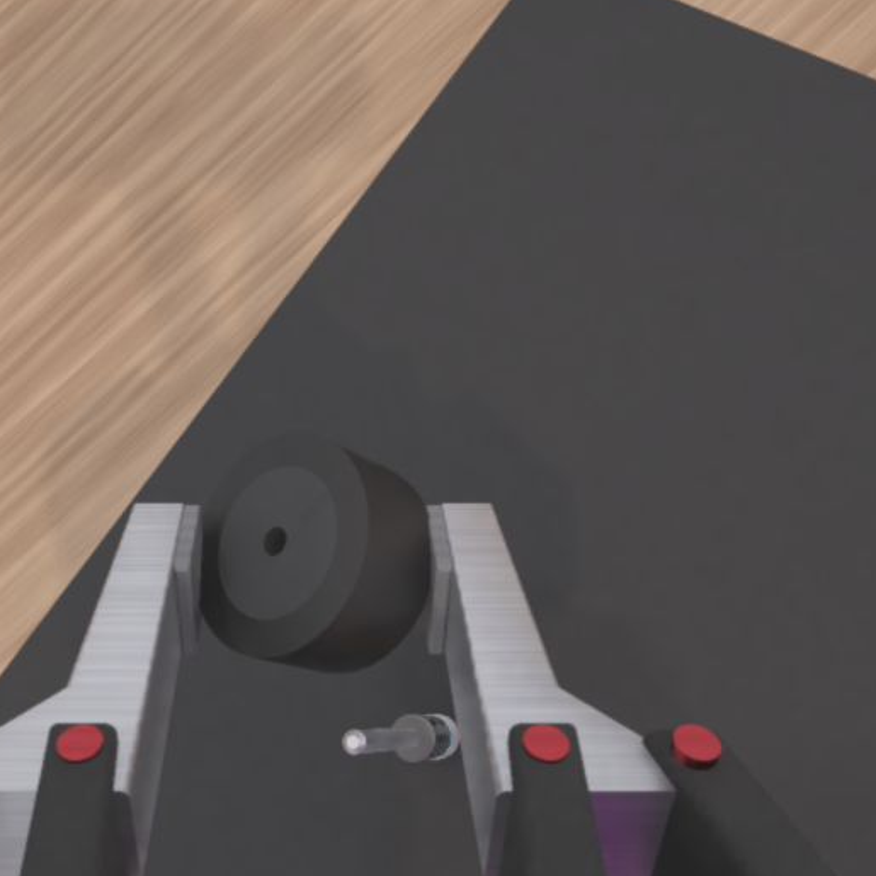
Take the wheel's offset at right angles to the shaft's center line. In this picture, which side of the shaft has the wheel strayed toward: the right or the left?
It has strayed toward the right.
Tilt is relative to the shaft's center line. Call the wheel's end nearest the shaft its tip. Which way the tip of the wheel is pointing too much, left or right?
It points too much to the right.
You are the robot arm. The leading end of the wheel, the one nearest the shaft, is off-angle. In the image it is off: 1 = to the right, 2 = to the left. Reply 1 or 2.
1
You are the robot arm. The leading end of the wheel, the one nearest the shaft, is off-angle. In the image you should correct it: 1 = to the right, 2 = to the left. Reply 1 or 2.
2
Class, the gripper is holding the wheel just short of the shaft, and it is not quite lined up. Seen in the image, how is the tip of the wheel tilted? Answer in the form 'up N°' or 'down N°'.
down 5°
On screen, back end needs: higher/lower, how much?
Lower, 5°
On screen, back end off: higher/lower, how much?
Higher, 5°
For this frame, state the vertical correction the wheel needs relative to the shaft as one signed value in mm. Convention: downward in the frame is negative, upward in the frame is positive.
-24.7 mm
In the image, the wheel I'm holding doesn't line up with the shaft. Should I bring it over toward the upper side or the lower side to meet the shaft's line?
lower
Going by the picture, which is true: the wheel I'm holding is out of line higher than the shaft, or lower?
higher
